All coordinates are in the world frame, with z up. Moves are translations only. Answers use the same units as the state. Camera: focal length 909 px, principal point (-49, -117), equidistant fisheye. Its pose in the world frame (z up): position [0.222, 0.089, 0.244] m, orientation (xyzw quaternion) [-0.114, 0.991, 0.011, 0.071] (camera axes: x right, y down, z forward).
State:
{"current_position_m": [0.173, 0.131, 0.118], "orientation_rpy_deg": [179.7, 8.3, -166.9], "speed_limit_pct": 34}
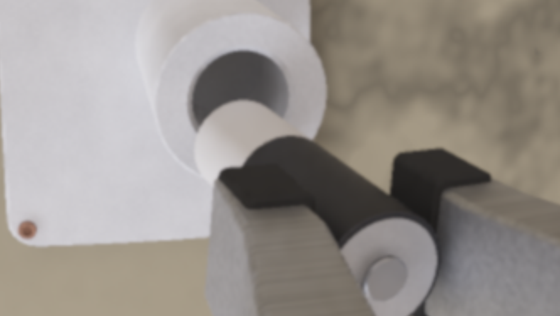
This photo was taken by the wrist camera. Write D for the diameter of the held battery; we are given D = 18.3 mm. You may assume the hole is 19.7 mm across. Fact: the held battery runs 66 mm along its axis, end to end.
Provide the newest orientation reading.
[179.7, 8.3, -166.9]

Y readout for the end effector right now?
0.131 m

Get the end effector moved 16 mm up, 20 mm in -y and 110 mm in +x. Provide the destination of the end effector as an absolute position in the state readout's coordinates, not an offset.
[0.283, 0.111, 0.134]

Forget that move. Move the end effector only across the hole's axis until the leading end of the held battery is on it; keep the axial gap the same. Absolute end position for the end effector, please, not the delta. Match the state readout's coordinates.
[0.175, 0.122, 0.118]
